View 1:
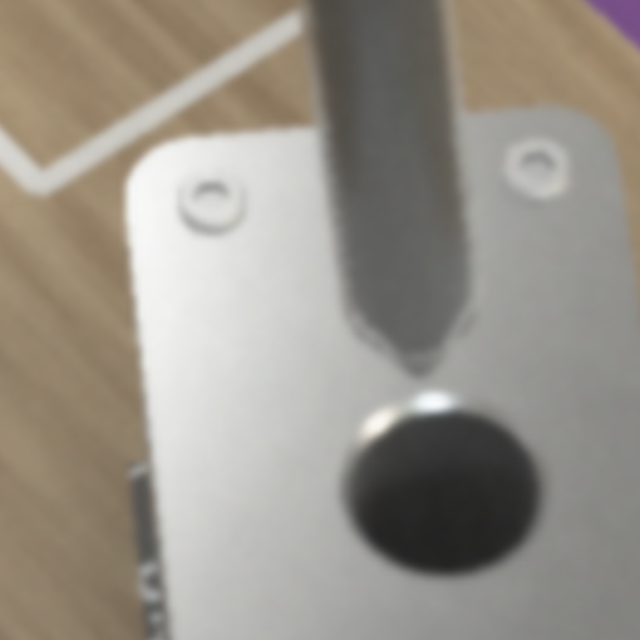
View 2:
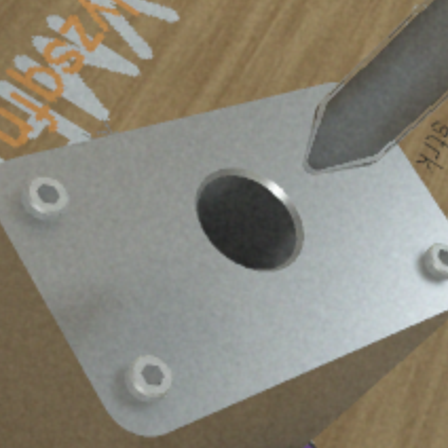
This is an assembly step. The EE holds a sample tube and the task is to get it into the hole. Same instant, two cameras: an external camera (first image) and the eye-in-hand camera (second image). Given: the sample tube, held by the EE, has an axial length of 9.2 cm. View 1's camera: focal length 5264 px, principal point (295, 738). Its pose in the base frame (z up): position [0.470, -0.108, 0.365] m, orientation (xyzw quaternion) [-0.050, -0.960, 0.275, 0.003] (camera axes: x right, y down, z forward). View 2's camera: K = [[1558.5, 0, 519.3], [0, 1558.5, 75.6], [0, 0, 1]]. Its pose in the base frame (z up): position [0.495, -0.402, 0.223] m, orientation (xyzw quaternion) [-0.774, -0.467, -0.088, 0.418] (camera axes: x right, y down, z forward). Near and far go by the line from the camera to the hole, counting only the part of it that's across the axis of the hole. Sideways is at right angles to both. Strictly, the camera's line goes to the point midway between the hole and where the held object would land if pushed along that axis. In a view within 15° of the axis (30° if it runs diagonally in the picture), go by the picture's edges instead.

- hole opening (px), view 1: (445, 486)
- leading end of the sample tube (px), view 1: (420, 363)
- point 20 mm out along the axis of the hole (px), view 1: (448, 322)
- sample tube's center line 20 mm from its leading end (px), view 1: (397, 181)
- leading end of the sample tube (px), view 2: (311, 166)
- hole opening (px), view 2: (250, 218)
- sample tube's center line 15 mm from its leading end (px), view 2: (390, 92)
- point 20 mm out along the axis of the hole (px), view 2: (344, 116)
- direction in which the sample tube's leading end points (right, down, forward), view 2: [-0.60, 0.52, 0.61]
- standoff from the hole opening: 13.4 mm
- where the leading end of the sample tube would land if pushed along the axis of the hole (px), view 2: (249, 233)
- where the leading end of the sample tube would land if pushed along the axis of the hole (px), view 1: (418, 471)
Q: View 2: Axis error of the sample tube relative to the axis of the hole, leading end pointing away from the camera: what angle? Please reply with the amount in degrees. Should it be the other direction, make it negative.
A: 3
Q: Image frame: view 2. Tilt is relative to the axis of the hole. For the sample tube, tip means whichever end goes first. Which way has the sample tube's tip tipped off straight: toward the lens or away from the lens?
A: Away from the lens, by 3°.
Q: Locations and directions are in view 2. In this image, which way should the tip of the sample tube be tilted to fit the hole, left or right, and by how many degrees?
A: Right, 3 degrees
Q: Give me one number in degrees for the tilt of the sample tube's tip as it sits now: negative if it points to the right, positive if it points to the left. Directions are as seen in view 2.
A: +3°
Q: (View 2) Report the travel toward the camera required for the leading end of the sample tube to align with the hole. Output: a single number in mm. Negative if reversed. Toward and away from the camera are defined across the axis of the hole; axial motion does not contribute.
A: -1.7
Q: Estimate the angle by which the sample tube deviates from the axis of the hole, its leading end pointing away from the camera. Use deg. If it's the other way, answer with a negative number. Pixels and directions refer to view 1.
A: -1
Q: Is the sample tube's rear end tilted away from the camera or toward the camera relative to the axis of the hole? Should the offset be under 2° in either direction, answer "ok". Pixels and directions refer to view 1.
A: ok
